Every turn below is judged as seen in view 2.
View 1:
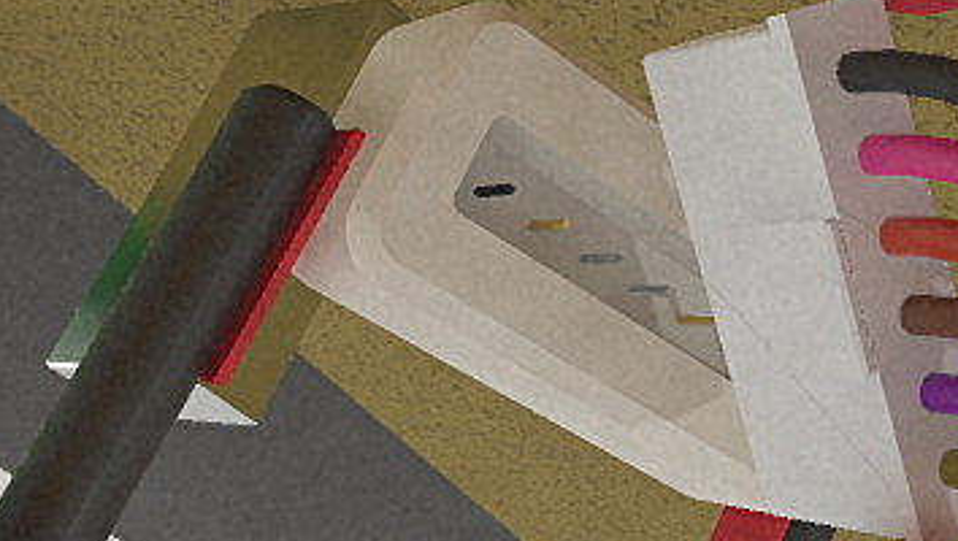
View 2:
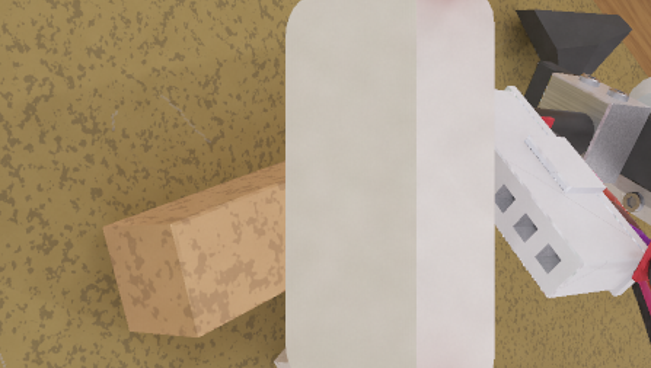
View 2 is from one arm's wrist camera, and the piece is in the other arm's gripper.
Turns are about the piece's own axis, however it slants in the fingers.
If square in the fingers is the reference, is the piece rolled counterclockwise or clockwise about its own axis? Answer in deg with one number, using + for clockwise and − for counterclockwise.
18
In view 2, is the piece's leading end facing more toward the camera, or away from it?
Toward
